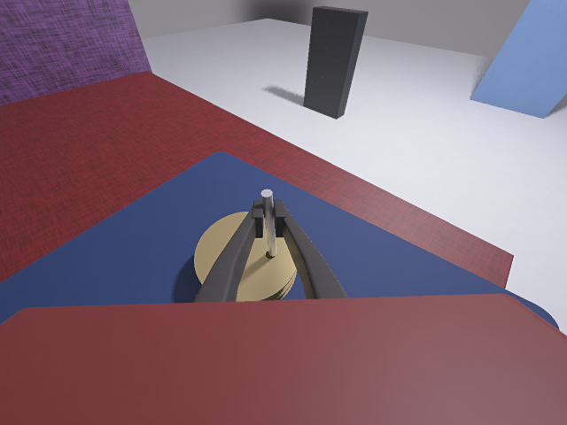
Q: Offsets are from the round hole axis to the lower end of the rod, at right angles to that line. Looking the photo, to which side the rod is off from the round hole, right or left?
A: Right

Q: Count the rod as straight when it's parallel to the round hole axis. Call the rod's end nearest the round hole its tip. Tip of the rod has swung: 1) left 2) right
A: 2
